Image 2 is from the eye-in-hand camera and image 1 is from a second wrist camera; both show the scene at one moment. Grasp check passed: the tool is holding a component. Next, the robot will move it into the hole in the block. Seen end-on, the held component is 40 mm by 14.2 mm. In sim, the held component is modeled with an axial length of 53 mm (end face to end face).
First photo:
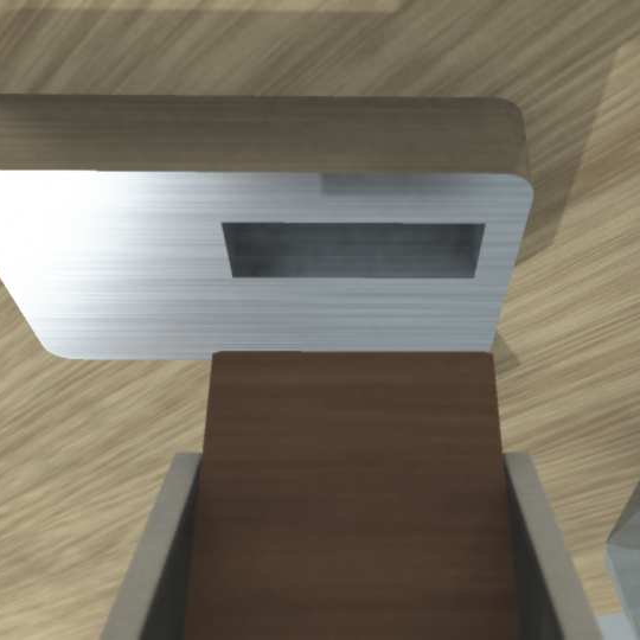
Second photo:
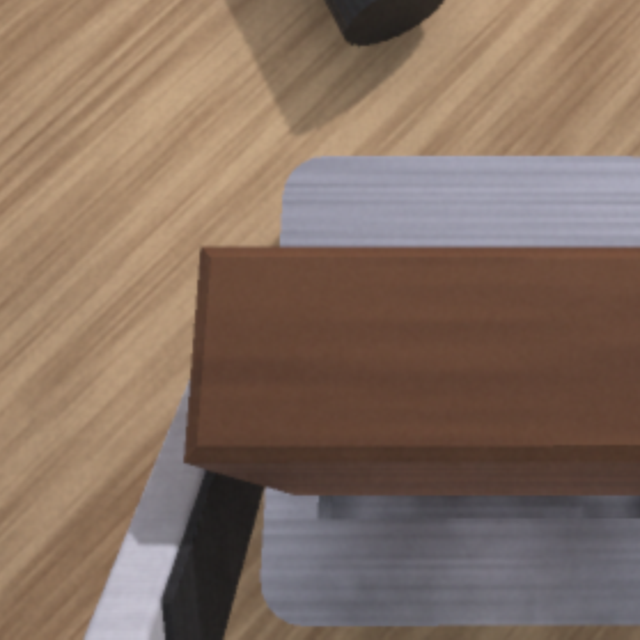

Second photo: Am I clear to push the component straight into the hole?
No. Move the component 1.3 mm toward the bottom of the picture. Then guide it straight in.
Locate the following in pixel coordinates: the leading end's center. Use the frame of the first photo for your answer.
[353, 371]
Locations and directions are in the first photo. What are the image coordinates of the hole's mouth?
[353, 251]
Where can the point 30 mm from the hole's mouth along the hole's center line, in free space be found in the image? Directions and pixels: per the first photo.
[353, 421]
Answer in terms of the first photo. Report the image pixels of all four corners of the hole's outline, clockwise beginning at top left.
[220, 222], [485, 223], [474, 278], [232, 277]
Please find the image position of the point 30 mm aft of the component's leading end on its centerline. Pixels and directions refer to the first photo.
[352, 573]
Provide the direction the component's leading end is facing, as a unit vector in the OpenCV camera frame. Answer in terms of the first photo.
[-0.01, -0.85, 0.53]
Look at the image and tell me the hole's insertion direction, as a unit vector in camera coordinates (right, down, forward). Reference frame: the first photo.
[-0.01, -0.85, 0.53]
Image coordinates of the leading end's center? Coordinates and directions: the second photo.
[494, 423]
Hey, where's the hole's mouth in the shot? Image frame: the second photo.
[494, 451]
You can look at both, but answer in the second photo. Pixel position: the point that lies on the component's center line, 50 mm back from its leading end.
[494, 355]
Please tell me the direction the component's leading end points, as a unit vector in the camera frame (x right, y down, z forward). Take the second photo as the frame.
[-0.02, 0.33, 0.94]
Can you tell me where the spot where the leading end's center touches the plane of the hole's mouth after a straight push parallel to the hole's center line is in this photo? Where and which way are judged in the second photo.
[494, 440]
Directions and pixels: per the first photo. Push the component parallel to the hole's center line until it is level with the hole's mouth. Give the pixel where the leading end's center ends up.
[353, 256]
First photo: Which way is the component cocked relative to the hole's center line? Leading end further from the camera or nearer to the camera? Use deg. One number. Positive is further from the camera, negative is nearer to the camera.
0
